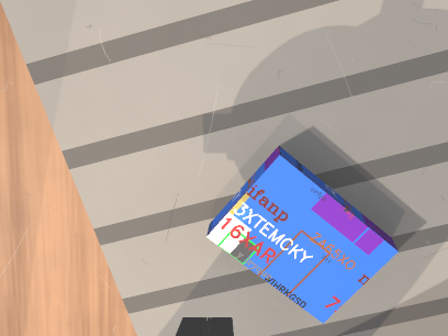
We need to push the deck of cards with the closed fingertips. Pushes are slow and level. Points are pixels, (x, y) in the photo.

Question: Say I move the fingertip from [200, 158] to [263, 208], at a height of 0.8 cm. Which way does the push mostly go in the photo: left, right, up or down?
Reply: right

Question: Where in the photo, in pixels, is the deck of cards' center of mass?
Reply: [301, 237]

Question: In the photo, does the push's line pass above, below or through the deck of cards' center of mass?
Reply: Through it

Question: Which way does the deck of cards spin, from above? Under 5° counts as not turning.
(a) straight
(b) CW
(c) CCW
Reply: a
